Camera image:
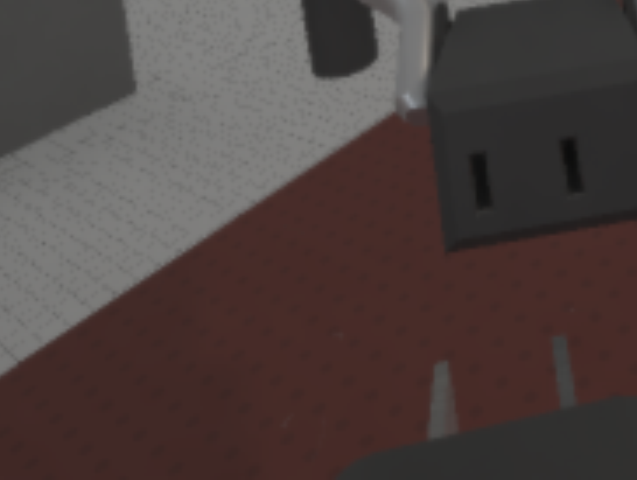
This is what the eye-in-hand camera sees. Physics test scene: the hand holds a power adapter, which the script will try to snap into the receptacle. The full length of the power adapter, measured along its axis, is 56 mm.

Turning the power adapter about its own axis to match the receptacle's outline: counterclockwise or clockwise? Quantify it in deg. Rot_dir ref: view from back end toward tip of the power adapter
Clockwise, 1°
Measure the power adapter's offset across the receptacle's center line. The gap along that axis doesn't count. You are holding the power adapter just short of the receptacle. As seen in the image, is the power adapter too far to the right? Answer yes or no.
No
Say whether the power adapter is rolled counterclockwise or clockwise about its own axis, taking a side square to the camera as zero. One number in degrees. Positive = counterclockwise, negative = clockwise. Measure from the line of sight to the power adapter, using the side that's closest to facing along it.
7
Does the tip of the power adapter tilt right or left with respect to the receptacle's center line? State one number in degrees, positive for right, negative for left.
-3
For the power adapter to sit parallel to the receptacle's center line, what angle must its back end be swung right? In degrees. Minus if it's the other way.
-3
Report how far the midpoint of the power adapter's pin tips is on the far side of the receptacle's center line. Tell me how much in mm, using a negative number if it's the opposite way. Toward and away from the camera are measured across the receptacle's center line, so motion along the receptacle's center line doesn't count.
11
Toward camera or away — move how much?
11 mm toward the camera.
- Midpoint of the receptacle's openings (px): (526, 174)
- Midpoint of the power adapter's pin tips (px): (505, 380)
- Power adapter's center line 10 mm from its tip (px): (507, 447)
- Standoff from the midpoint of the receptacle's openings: 24 mm
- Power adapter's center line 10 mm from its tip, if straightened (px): (503, 447)
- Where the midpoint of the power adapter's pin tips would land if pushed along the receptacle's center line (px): (508, 268)
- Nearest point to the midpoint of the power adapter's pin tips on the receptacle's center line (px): (527, 260)
